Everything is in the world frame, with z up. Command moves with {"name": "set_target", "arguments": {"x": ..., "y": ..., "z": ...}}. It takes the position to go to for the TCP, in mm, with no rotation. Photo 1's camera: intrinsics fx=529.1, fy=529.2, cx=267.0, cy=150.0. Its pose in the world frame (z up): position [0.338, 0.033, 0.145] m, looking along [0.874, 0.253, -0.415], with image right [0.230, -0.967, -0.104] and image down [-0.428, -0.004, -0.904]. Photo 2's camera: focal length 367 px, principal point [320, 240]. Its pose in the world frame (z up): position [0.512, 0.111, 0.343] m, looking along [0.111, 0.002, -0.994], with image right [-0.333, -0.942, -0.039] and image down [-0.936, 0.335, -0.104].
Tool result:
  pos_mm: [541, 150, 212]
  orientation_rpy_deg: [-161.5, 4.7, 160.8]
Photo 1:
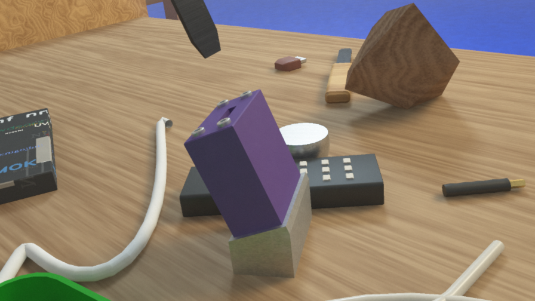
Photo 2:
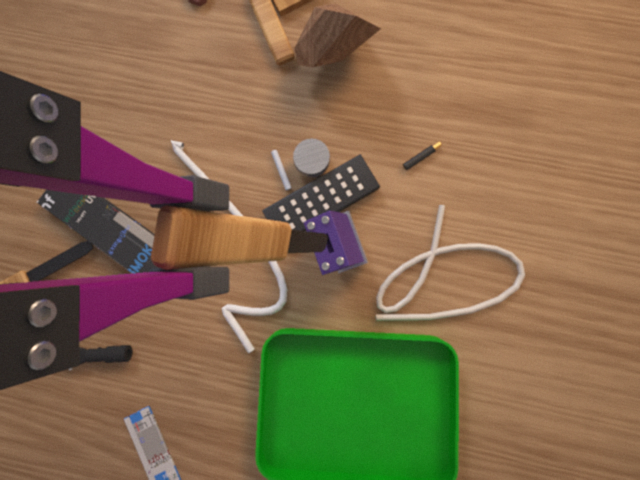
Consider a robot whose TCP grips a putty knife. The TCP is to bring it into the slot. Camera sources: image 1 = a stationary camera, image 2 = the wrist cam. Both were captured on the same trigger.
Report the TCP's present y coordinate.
150 mm
